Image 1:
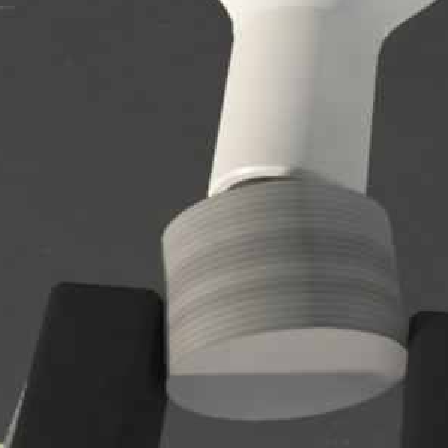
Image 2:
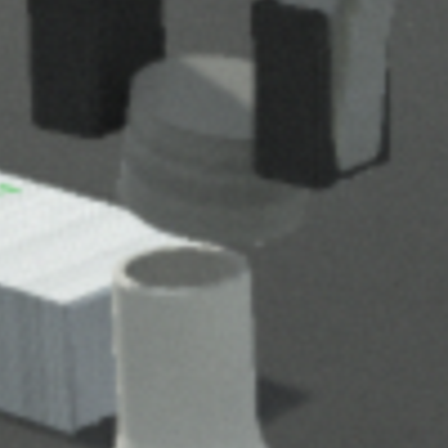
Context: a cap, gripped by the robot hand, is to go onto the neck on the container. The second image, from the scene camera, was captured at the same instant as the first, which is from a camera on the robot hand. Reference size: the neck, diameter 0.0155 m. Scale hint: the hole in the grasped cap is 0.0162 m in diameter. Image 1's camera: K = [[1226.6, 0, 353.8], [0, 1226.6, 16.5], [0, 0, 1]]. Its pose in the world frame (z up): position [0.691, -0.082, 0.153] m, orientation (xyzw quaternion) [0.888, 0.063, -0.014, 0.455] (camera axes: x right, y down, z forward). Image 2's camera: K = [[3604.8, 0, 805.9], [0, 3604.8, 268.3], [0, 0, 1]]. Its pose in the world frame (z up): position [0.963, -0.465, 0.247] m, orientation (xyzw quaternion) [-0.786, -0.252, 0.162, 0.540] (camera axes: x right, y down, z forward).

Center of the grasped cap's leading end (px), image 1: (276, 235)
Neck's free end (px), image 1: (285, 207)
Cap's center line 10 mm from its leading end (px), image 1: (285, 338)
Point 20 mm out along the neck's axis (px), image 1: (260, 407)
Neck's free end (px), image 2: (180, 267)
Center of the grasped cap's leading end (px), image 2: (211, 203)
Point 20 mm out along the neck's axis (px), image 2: (172, 99)
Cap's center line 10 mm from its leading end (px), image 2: (222, 124)
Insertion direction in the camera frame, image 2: [-0.02, 0.93, 0.36]
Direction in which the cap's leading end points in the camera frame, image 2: [-0.19, 0.88, 0.44]
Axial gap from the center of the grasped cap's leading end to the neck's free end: 5.9 mm
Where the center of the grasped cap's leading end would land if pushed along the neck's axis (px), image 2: (213, 251)
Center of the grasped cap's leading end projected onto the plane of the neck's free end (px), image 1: (283, 178)
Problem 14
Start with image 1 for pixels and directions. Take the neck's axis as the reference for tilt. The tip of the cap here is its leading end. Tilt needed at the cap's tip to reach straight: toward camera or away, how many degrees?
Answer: Toward, 2°
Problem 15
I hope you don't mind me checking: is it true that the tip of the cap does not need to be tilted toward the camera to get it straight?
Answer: No
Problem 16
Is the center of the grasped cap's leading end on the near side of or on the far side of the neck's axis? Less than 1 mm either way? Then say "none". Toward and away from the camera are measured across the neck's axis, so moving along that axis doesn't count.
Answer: Near side
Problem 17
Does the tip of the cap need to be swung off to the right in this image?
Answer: Yes.
